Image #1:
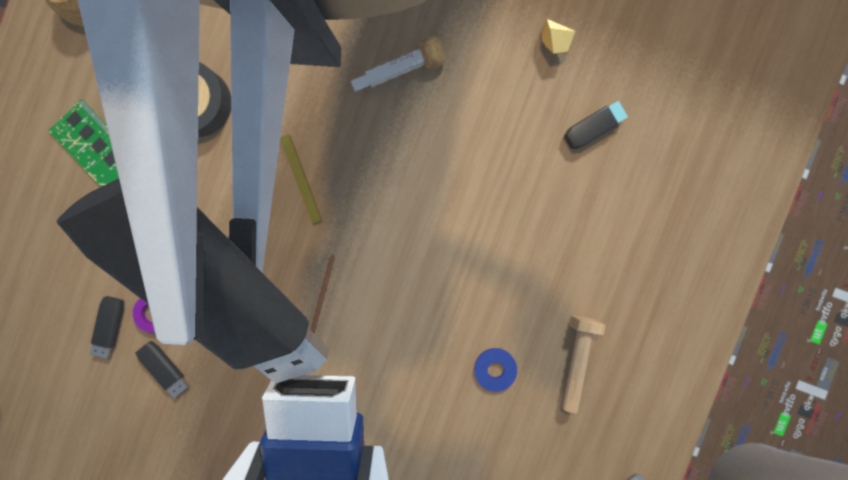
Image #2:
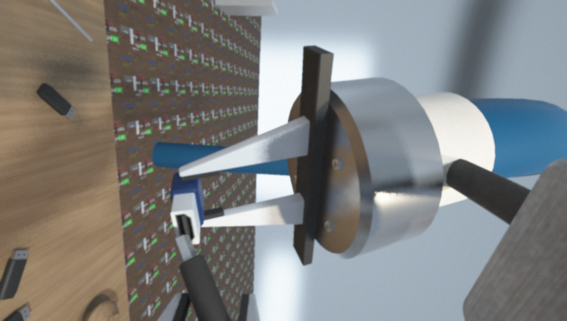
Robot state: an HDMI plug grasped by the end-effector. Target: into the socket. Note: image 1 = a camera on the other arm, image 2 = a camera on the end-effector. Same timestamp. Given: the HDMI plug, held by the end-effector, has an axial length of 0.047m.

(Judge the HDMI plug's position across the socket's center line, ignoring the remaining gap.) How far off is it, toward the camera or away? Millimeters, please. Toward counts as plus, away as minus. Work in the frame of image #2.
-2.4 mm
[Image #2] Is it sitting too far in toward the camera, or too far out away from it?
Too far out away from it
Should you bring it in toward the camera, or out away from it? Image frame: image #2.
In toward the camera
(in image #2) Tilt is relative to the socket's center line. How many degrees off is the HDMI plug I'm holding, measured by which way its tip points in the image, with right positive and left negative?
-24°
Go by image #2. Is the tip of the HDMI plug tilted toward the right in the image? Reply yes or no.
no
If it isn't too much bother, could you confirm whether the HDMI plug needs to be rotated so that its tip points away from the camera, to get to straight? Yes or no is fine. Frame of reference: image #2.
Yes
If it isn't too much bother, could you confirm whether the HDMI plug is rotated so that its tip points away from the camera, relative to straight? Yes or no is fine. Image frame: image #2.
No
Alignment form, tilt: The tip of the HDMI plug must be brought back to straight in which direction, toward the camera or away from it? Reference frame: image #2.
The tip must be brought back 22° away from the camera.
